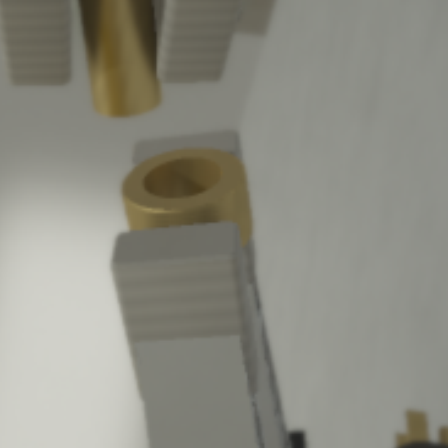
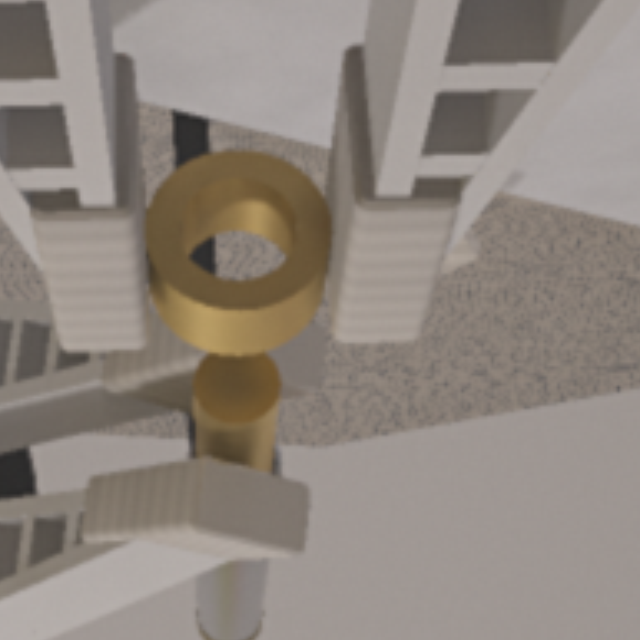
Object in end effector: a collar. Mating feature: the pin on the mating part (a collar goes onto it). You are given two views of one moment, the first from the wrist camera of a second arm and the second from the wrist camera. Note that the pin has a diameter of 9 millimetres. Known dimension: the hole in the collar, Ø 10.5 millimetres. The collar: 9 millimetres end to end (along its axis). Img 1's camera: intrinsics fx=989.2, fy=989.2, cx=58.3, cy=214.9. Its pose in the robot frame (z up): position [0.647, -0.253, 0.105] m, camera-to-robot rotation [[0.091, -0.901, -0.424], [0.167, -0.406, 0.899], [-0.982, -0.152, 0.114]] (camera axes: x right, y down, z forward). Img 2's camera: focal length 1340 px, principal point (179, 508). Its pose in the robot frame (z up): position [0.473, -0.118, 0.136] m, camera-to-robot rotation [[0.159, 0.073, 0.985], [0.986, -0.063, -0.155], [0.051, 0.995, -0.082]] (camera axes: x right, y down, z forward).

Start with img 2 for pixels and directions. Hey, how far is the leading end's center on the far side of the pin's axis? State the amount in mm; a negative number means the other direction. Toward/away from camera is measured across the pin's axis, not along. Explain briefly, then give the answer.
Img 2: leading end at (236, 278), pin at (237, 383)
Img 1: leading end at (182, 177), pin at (127, 101)
Let g be the gap along the axis, d the offset away from img 2's camera, and s the offset to the right in img 2
s ≈ -0.3 mm
In img 2 it looks 9.9 mm out along the axis: 0.38 g + 0.92 d = 9.9
In img 1 it looks 10.8 mm out along the axis: 0.91 g + 0.04 d - 0.42 s = 10.8
Solving: g = 11.5 mm, d = 6.0 mm
Answer: 6.0

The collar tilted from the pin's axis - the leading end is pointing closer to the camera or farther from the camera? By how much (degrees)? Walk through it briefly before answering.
Leading end at (236, 278)
10 mm back along its center line: (238, 220)
If it were straight, that would be at (238, 226)
The difference has a component of 6.8 px farther from the camera
At about 10.16 px/mm, that's 6.8 / 10.16 = 0.7 mm
Its back end leans asin(0.7 / 10) = 4° that way, so its leading end points closer to the camera
Answer: Closer, 4 degrees

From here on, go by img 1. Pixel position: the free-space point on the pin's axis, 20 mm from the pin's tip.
(143, 233)

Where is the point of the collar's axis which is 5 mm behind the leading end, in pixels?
(187, 209)

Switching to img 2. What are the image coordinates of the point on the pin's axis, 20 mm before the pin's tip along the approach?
(239, 296)

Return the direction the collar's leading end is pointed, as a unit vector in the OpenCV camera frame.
[0.03, 0.36, 0.93]

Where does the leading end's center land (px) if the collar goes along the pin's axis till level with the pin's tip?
(235, 329)

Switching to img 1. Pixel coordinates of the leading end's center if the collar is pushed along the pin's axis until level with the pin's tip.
(174, 98)
